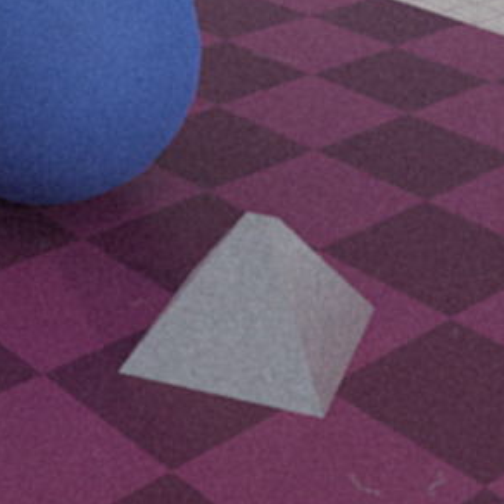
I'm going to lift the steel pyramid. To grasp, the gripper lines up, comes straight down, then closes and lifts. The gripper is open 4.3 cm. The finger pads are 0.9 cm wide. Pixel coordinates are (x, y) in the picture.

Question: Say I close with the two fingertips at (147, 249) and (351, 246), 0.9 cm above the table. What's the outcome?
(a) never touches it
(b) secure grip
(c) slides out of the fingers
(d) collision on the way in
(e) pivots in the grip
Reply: c
